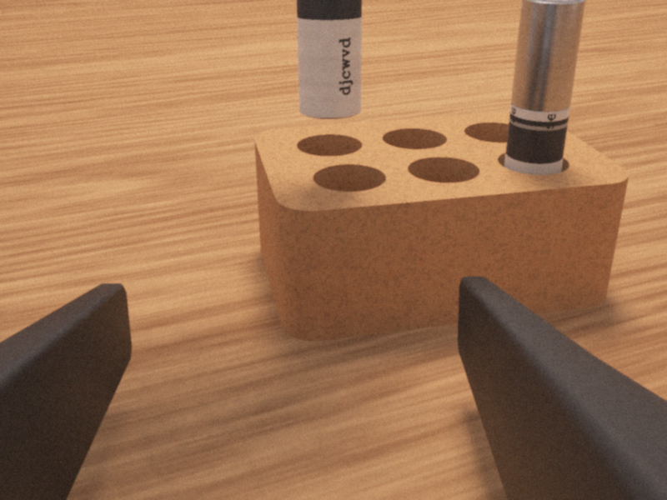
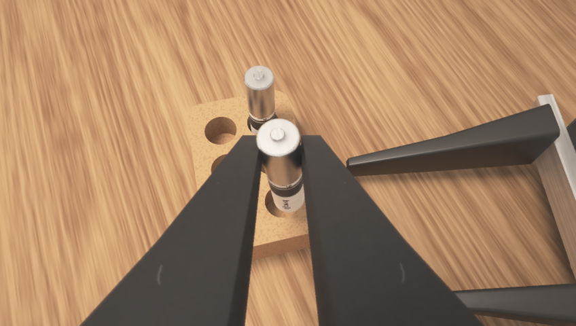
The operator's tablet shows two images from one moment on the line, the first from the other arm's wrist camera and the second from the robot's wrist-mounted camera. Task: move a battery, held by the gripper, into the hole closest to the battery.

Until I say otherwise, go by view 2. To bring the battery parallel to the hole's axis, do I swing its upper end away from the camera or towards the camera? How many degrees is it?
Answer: 0°
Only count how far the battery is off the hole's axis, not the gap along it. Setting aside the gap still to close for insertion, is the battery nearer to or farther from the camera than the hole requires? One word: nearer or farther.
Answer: nearer
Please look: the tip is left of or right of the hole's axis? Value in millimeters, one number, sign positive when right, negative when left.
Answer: 2
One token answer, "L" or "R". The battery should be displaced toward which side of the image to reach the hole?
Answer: L
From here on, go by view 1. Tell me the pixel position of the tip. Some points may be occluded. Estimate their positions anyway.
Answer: (330, 112)
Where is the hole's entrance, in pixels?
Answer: (349, 177)
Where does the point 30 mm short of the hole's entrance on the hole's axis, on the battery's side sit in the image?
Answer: (350, 4)
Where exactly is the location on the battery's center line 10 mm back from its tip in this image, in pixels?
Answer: (329, 52)
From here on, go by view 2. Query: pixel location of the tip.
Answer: (289, 198)
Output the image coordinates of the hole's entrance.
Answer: (282, 200)
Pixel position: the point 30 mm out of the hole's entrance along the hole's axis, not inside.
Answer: (282, 168)
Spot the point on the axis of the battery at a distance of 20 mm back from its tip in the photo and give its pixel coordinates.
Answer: (284, 175)
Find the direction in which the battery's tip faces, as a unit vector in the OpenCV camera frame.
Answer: [0.06, 0.42, 0.91]
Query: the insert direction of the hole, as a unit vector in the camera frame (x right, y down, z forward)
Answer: [-0.01, 0.42, 0.91]
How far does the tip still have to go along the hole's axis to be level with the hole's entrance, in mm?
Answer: 13 mm
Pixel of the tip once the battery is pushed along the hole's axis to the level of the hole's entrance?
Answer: (288, 209)
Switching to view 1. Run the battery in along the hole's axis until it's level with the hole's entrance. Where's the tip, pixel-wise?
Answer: (330, 182)
